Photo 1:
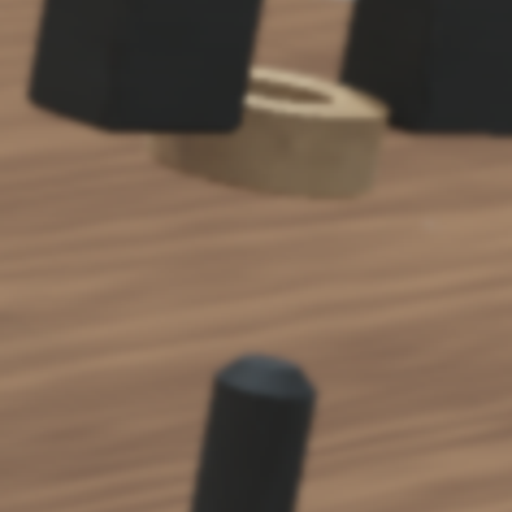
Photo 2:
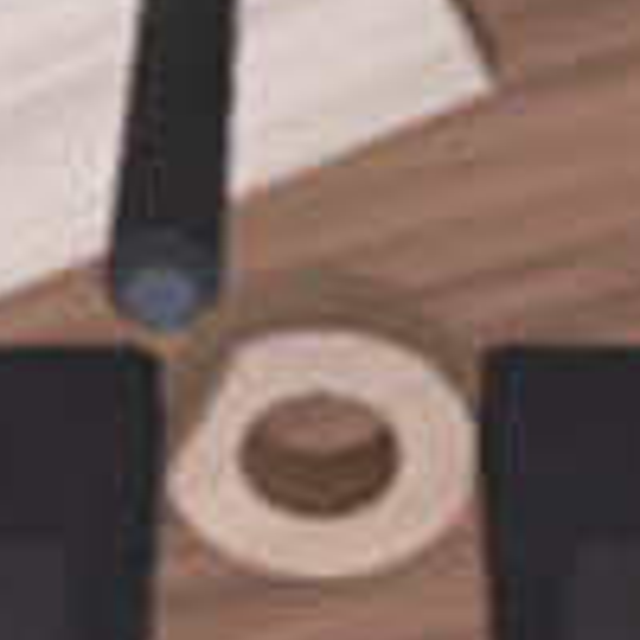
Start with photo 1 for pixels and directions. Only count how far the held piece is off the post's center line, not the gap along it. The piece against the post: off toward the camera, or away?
toward the camera
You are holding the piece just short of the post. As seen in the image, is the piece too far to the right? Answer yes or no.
No
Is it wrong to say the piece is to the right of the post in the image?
Yes
